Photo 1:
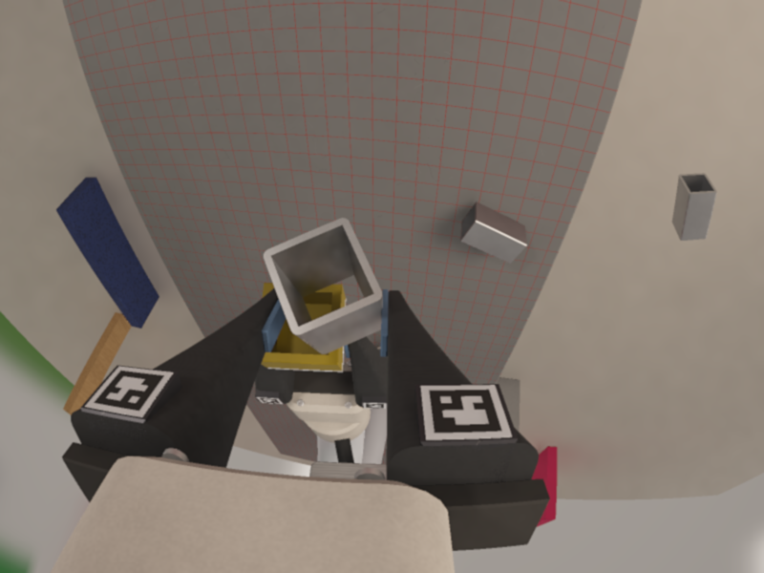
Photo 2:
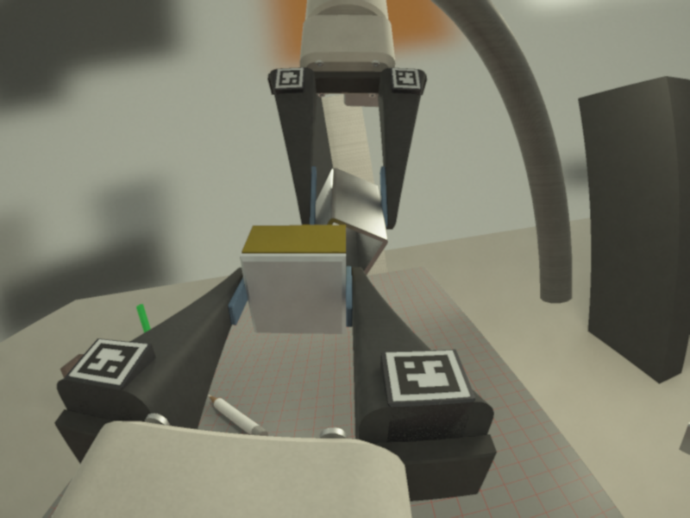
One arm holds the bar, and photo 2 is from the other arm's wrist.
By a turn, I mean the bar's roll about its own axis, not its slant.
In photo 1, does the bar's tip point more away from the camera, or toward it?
Away

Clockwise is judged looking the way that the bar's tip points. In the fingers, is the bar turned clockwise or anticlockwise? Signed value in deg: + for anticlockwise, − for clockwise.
+25

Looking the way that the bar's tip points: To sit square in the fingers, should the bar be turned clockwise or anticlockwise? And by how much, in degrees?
Clockwise, 25 deg

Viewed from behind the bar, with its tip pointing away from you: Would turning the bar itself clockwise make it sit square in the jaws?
Yes

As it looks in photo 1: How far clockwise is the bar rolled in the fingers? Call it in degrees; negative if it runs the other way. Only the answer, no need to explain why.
-25
